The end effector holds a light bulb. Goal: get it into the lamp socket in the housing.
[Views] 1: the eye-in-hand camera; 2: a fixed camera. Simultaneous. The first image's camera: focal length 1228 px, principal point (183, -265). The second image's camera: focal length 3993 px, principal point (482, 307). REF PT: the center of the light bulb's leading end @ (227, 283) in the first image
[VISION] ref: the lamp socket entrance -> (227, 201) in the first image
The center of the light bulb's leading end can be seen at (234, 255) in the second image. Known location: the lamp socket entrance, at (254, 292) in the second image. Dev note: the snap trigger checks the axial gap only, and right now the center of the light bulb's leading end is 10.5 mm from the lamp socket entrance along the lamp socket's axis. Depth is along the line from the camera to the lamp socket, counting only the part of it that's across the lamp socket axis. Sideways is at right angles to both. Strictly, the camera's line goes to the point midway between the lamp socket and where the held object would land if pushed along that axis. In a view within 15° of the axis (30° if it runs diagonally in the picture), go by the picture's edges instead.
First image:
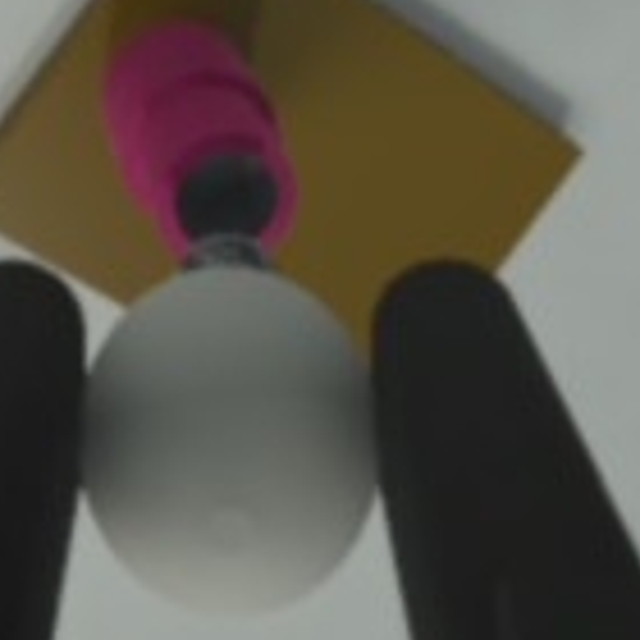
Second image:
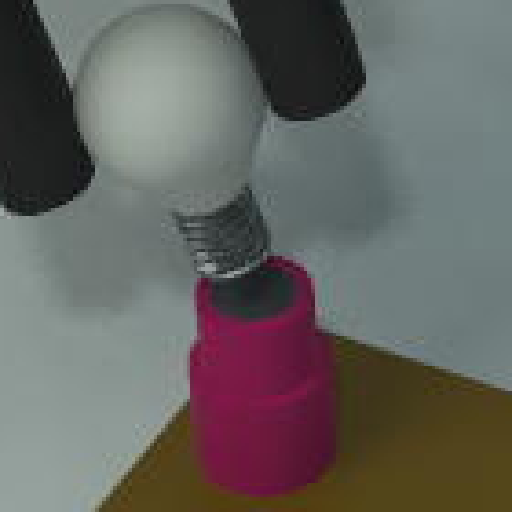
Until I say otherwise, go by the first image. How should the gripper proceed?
Tilt the light bulb's rear end 10° right and 12° farther from the camera, pivoting on its leading end. Shift the light bulb 3.9 mm right and 2.3 mm closer to the camera. Then slide it straight in.

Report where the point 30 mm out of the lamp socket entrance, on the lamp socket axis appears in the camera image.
(306, 363)

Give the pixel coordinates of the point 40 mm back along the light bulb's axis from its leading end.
(230, 528)

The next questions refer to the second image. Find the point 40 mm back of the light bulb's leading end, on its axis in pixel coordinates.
(139, 25)

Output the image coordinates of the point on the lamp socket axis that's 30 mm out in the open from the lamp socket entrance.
(240, 128)

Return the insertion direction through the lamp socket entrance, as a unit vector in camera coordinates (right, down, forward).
[0.03, 0.75, 0.66]

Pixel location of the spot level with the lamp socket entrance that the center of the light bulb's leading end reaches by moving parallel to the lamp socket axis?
(239, 311)

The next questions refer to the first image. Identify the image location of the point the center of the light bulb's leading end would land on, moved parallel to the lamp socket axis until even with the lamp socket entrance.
(204, 232)
